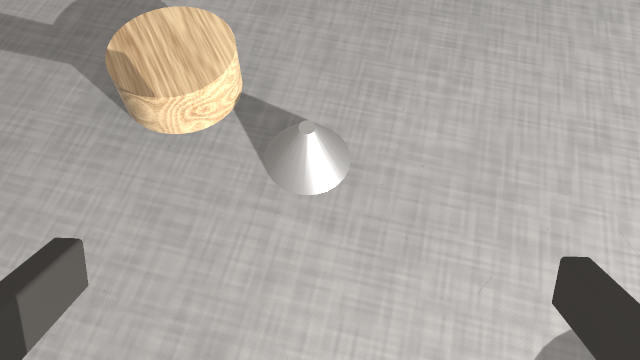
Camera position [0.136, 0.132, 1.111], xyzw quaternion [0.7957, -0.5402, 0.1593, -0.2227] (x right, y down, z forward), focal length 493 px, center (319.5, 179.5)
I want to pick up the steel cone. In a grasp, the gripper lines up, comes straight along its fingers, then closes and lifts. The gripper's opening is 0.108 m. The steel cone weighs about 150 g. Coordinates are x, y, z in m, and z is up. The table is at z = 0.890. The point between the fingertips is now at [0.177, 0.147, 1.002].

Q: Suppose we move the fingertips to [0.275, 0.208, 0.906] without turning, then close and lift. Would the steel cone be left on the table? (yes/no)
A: yes
